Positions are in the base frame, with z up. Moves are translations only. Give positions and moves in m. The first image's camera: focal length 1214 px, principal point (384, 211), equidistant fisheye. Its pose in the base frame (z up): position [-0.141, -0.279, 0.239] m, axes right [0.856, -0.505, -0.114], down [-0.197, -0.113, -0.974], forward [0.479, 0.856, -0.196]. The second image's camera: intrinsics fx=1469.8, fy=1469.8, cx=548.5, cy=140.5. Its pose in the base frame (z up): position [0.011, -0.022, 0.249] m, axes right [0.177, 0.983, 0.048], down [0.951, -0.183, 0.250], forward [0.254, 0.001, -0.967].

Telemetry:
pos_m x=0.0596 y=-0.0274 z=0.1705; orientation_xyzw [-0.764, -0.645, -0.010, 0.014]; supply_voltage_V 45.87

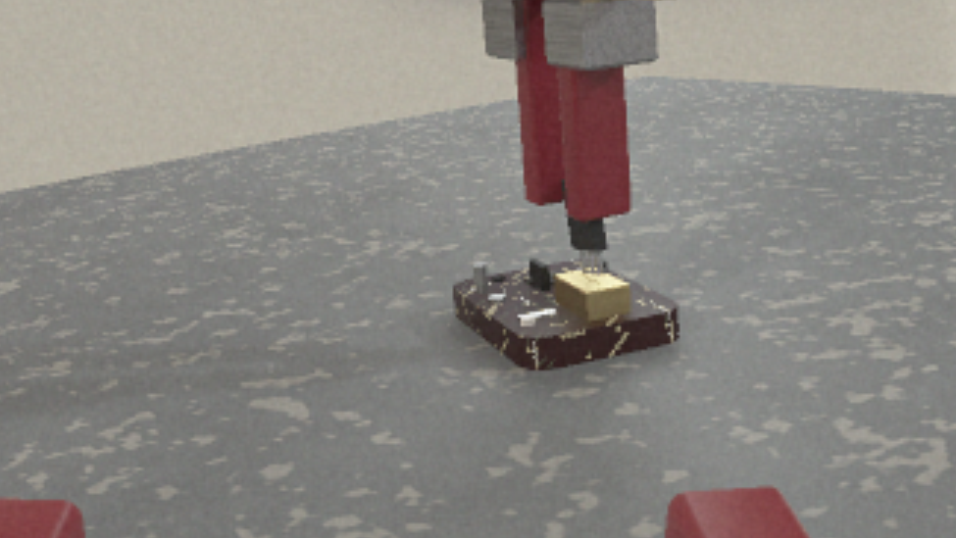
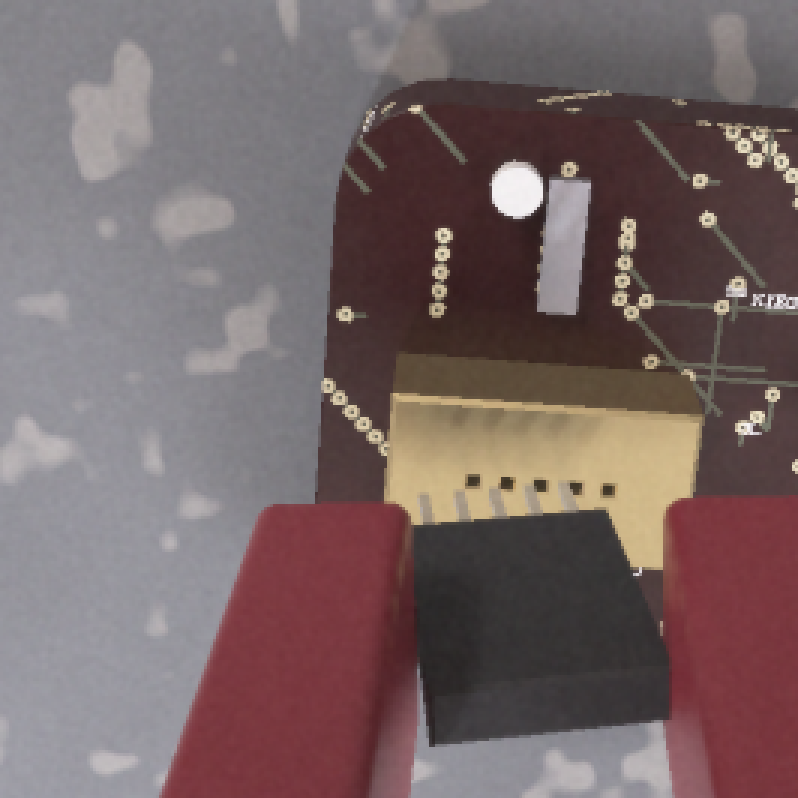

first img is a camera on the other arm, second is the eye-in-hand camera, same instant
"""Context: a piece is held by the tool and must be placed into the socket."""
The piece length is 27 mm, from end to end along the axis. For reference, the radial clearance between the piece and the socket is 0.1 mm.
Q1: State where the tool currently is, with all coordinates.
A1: x=0.0596 y=-0.0274 z=0.1705
